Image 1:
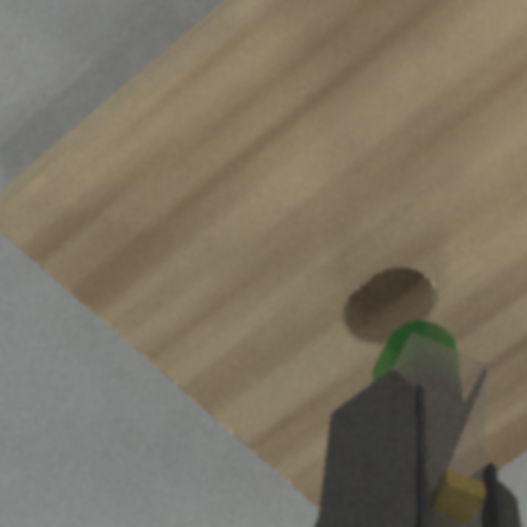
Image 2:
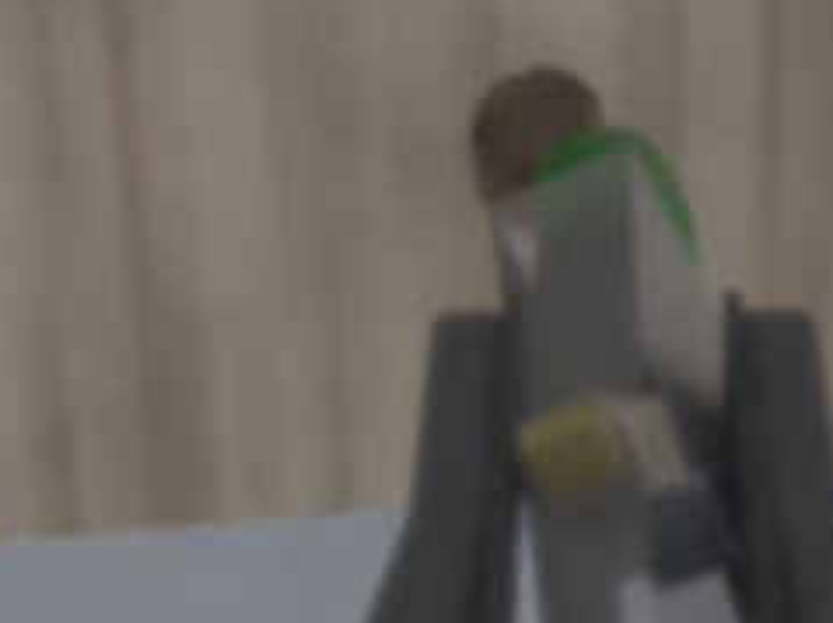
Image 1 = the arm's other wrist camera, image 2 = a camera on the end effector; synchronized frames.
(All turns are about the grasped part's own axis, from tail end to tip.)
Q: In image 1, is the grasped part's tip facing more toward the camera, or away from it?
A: away

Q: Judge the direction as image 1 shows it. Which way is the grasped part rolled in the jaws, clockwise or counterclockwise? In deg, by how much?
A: counterclockwise, 24.8°
